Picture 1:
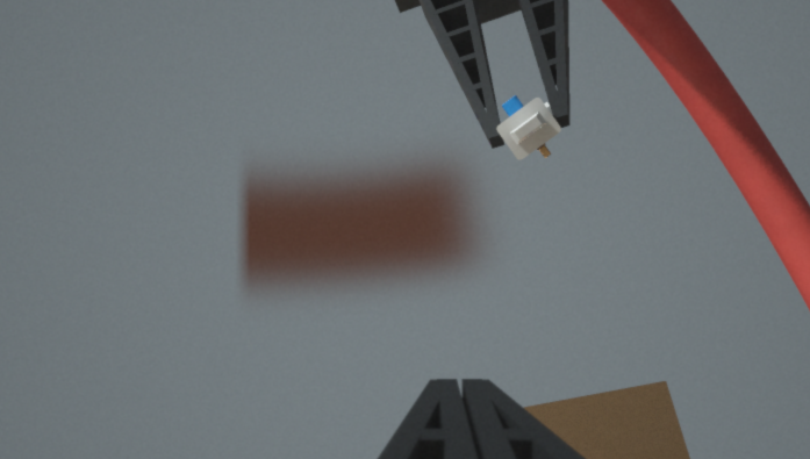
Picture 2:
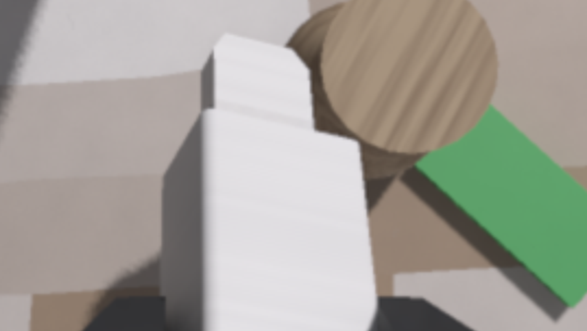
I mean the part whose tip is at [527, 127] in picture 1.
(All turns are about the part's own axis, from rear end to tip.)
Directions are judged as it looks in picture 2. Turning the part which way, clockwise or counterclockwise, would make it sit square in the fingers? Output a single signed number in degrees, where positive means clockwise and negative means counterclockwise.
-20

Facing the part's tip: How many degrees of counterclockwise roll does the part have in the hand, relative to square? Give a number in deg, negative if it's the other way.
20

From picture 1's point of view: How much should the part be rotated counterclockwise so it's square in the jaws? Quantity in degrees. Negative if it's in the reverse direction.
-20

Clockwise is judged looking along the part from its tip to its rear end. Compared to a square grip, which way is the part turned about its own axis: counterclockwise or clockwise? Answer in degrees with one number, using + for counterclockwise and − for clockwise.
20
